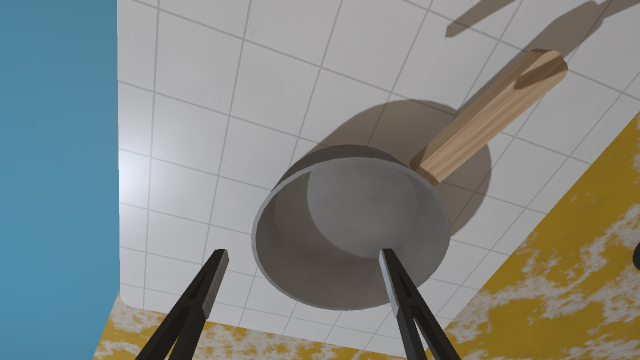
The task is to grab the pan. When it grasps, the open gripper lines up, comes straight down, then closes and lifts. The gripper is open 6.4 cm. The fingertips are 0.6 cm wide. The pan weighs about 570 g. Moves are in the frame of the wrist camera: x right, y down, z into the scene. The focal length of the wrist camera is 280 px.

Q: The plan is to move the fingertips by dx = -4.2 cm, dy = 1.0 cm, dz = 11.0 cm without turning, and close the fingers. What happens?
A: It swings in the fingers, since they grip too far from its center of mass.
